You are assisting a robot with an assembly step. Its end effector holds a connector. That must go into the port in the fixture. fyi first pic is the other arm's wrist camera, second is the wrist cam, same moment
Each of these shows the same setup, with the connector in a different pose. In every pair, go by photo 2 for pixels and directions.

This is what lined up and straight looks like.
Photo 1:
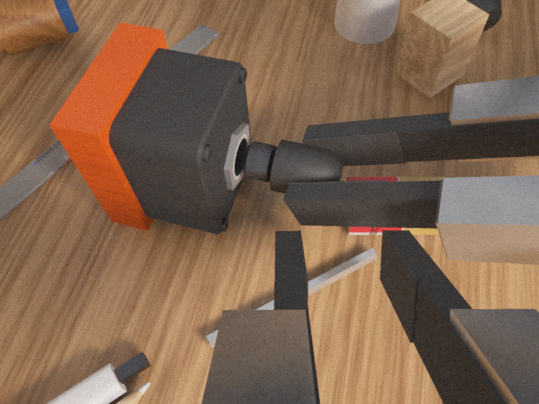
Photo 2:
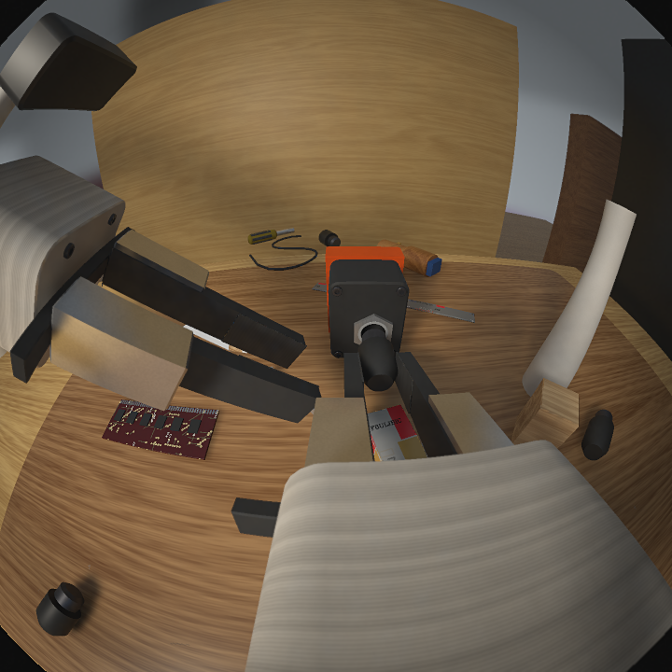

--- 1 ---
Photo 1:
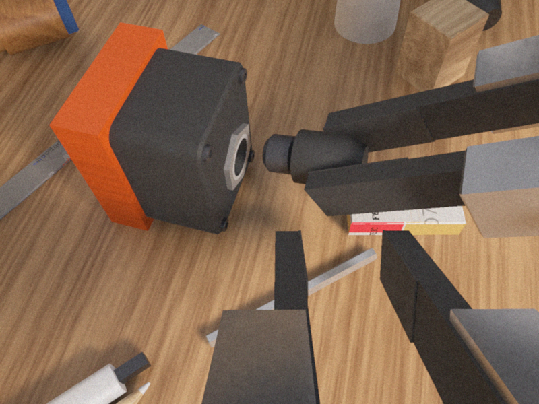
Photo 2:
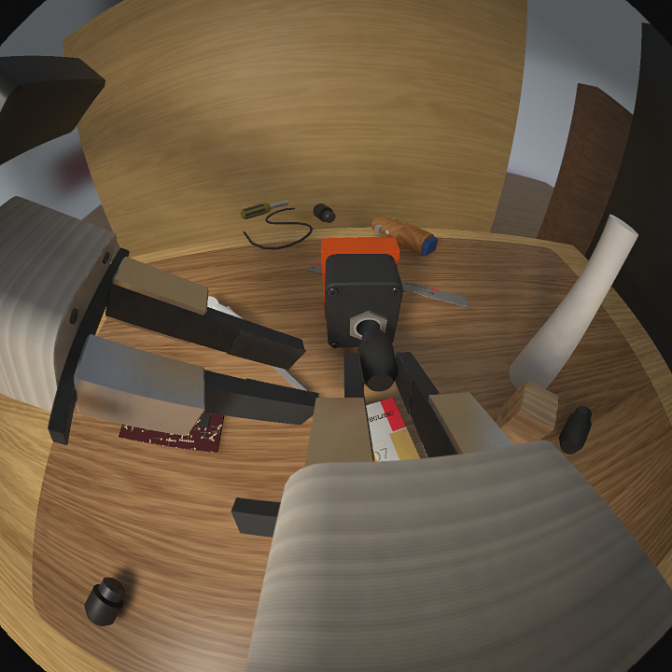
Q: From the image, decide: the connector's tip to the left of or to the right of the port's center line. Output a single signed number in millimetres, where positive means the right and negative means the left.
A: 3

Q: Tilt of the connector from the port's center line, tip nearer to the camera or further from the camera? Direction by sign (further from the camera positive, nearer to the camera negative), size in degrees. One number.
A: 9.5

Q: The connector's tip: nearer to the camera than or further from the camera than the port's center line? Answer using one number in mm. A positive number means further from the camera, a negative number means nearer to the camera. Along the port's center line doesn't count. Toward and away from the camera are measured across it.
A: -4
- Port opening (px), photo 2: (368, 328)
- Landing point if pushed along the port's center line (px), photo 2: (371, 323)

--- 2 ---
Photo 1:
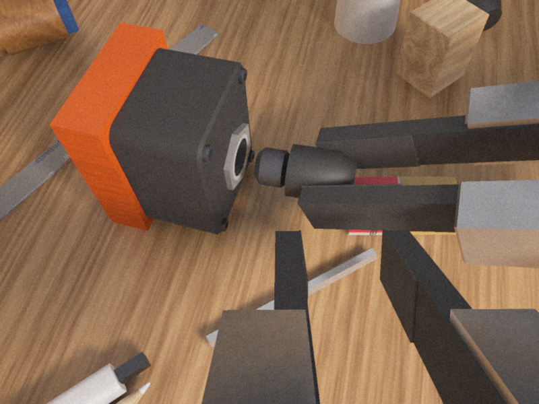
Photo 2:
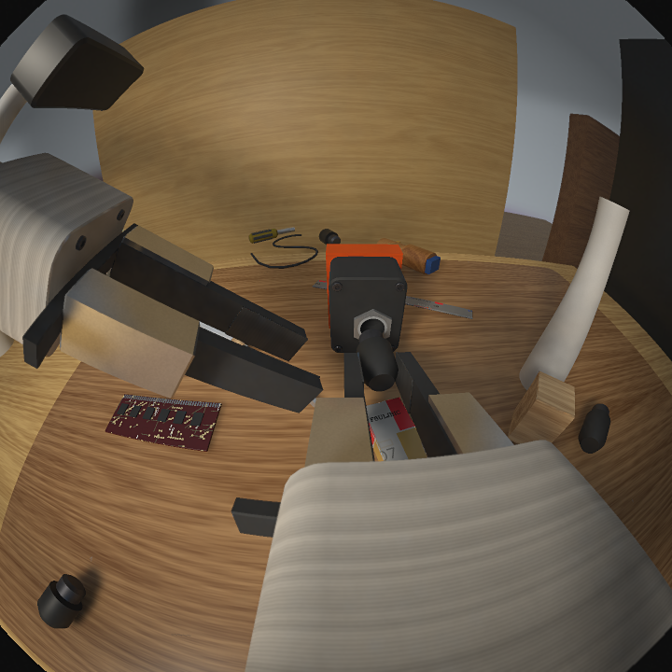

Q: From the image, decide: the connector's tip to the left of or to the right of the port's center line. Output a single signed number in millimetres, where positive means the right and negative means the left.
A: -2

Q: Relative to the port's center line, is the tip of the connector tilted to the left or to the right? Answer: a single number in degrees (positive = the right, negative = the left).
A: -4.1
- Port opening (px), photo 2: (372, 328)
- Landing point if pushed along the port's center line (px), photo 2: (369, 328)

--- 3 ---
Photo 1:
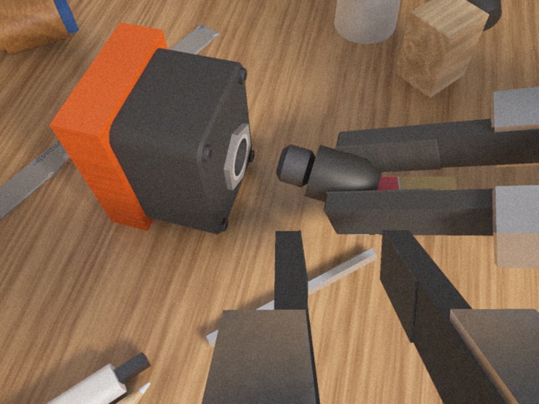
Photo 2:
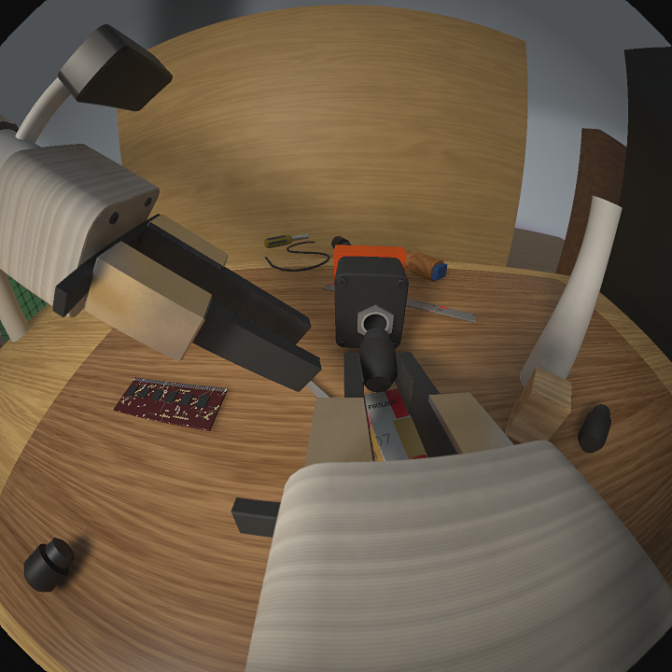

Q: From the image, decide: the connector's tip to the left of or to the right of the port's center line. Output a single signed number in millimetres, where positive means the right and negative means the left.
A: 0

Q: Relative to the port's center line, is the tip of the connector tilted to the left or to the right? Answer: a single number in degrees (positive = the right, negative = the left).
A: 1.4

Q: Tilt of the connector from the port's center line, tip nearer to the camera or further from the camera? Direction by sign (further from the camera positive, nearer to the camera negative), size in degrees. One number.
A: -6.4

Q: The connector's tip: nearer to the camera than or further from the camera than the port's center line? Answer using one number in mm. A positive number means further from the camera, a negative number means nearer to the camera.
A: -3
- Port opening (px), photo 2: (375, 324)
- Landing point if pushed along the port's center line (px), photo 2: (375, 319)

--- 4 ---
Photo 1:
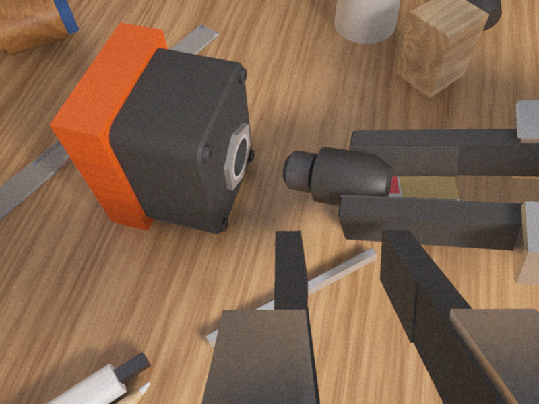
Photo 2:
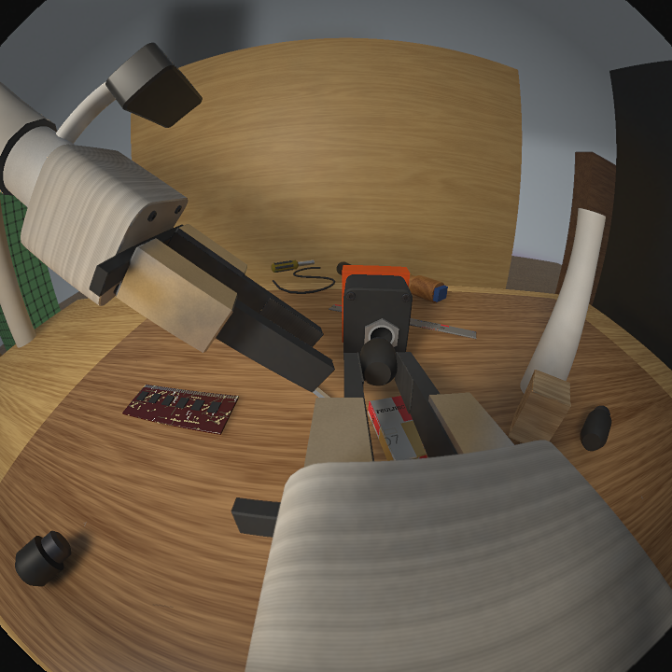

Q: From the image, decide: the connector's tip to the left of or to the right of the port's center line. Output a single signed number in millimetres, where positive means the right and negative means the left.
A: -3

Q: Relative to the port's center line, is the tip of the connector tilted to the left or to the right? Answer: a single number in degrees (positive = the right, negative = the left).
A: 2.2

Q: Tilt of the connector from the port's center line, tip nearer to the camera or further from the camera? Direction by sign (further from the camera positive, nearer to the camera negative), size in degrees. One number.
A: 11.3

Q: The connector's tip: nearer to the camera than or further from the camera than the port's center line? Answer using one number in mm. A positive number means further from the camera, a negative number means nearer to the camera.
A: -5
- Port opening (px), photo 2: (381, 337)
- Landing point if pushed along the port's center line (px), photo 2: (376, 331)
